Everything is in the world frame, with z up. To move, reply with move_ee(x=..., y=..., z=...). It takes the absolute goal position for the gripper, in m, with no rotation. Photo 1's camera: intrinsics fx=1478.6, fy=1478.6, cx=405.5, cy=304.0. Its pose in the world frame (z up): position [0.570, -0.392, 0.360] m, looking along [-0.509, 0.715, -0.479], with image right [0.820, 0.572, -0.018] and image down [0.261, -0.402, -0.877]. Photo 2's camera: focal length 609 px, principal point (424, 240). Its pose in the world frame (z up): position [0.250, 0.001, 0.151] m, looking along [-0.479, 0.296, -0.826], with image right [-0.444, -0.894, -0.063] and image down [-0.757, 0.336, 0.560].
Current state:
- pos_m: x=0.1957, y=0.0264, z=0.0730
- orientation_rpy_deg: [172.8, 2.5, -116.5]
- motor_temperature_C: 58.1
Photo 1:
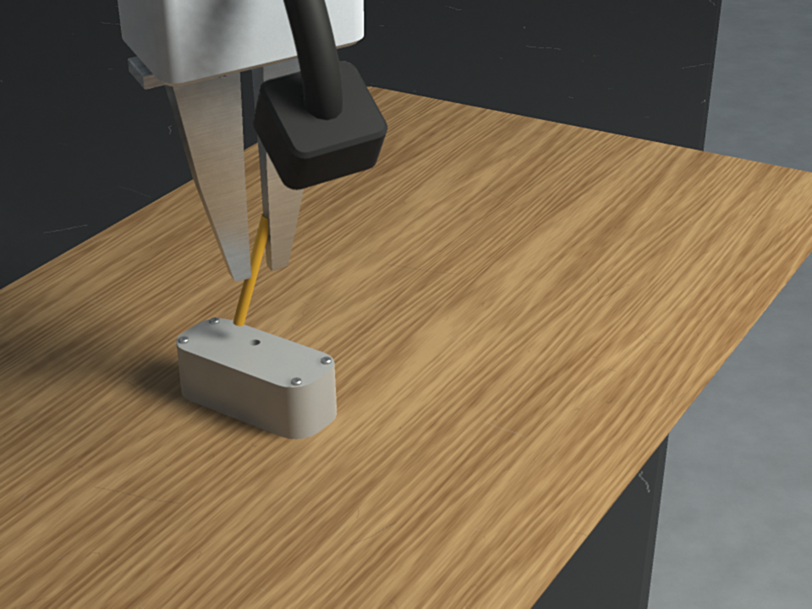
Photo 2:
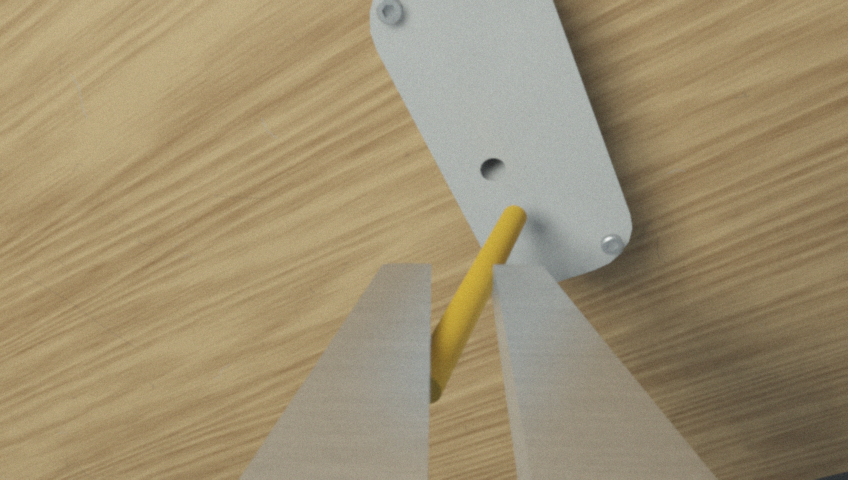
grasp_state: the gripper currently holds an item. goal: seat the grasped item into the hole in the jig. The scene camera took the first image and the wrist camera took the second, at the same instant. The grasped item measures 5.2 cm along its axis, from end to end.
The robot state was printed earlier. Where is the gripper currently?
x=0.1957, y=0.0264, z=0.0730

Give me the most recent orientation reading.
[172.8, 2.5, -116.5]

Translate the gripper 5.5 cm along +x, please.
move_ee(x=0.2507, y=0.0264, z=0.0730)
